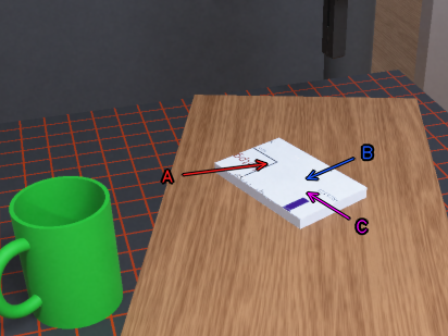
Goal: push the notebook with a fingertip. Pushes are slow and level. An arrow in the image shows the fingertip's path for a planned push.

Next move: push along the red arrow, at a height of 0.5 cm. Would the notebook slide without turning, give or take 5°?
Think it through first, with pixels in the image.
The push goes from (183, 174) to (265, 164).
In the image, it goes mostly right.
The center of mass is at (288, 179).
The push's line passes above the center of mass.
Pushing right, above the center of mass, turns it clockwise.
Answer: No.
